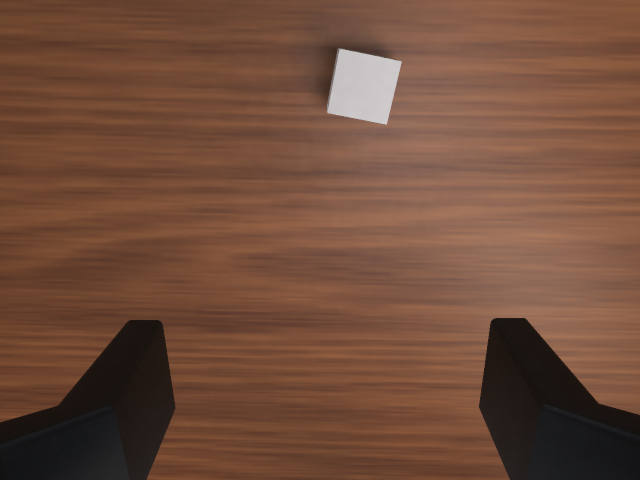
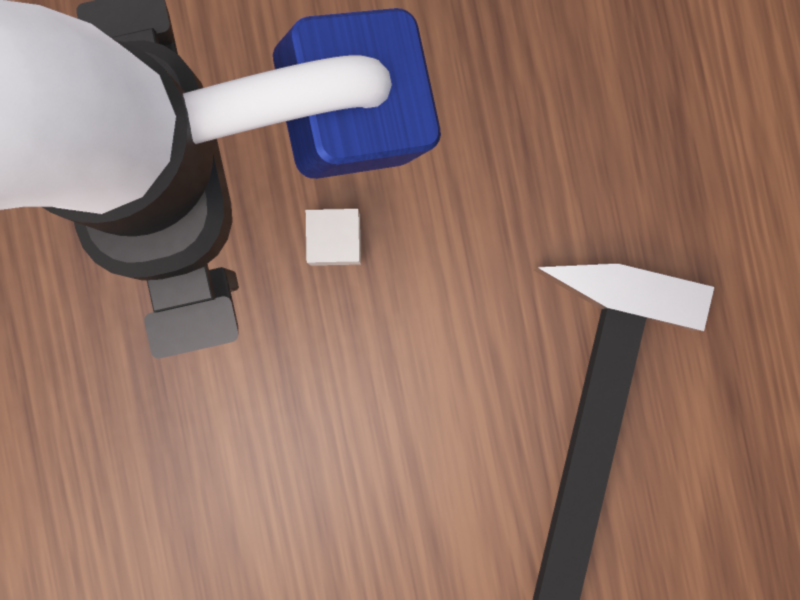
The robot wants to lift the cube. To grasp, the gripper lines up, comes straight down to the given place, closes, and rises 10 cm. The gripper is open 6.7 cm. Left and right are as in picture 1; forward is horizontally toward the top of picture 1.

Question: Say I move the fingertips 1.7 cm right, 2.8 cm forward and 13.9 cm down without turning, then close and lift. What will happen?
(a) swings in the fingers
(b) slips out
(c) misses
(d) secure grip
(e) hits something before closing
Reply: d

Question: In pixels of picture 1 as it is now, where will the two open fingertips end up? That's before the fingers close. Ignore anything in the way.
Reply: (289, 126) and (437, 125)

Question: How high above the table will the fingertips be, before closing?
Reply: 1.3 cm

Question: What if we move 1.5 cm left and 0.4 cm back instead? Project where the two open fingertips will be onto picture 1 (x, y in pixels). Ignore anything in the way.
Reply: (101, 384) and (410, 383)

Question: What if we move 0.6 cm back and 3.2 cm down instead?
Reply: (204, 314) and (447, 312)
